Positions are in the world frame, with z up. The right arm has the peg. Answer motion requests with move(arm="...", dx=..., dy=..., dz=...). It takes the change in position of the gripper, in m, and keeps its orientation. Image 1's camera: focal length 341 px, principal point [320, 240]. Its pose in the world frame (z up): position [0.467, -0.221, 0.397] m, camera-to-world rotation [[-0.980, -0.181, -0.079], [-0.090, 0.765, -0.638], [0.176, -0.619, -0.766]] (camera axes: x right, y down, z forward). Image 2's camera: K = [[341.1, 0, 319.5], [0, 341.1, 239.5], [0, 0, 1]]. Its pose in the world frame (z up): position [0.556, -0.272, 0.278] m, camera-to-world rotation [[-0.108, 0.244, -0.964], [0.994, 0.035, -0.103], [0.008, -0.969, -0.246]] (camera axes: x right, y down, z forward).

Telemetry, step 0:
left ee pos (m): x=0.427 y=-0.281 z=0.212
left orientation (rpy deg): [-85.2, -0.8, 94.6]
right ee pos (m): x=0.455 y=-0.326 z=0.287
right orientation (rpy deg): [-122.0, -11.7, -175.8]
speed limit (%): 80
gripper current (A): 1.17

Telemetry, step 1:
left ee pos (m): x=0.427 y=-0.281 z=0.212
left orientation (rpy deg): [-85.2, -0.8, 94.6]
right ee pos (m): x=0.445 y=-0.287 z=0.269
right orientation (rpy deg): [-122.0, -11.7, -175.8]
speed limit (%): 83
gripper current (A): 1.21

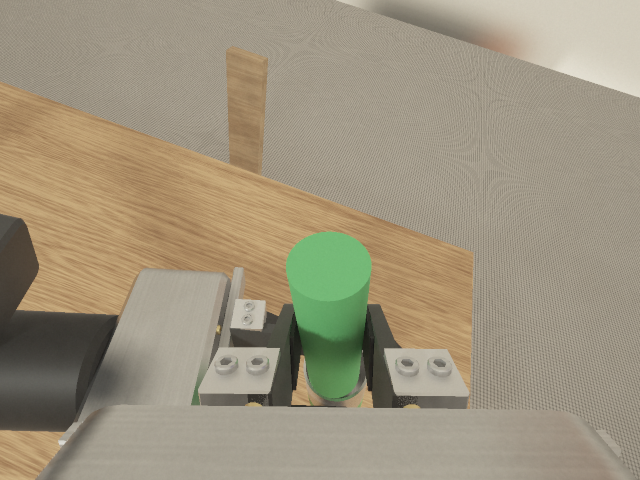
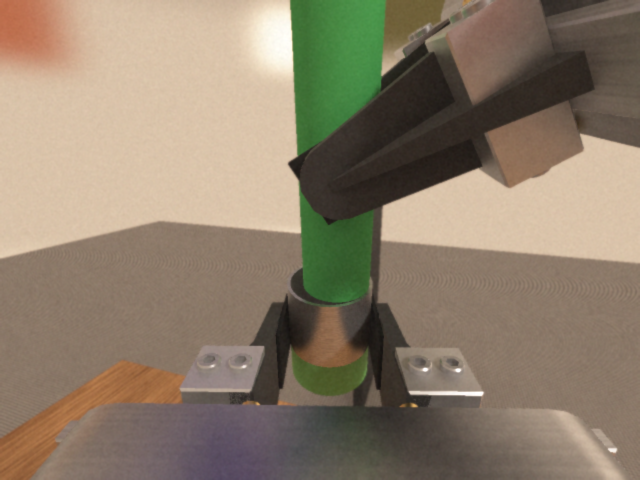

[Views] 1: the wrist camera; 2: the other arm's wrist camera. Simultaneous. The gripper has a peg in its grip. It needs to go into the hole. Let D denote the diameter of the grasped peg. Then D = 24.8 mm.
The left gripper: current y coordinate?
-0.281 m

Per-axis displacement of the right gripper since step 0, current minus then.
x=-0.010 y=0.039 z=-0.018
